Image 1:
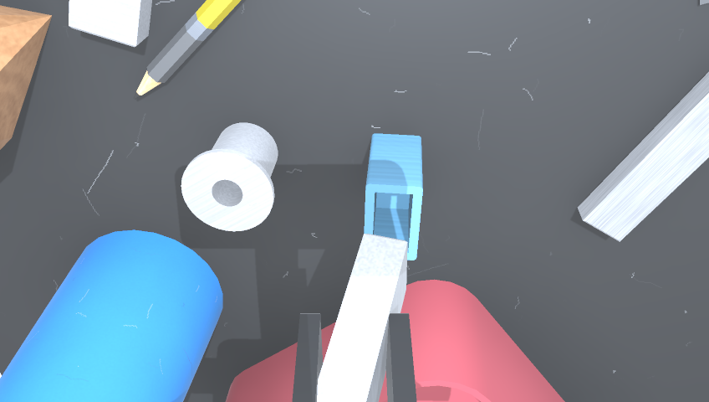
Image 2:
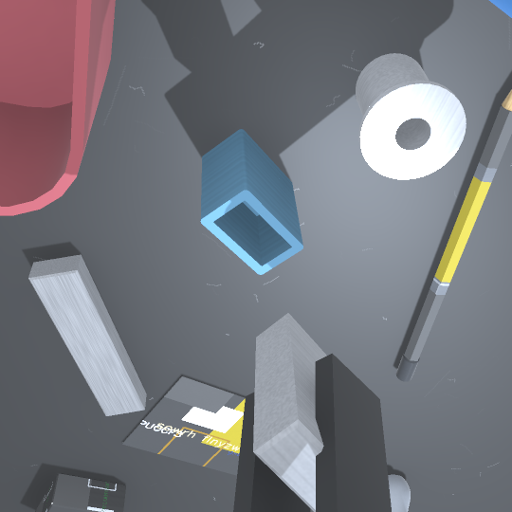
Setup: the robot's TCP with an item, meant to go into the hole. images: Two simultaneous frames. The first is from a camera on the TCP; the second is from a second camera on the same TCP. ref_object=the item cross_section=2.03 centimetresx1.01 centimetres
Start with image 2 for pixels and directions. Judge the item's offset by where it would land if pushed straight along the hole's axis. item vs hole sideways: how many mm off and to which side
8.2 mm, right

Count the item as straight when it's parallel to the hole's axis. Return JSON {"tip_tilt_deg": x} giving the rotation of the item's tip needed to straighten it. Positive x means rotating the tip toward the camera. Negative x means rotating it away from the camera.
{"tip_tilt_deg": 22}

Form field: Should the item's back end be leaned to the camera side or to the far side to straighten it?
The back end should be leaned 22° to the far side.

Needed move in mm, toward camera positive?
10.8 mm
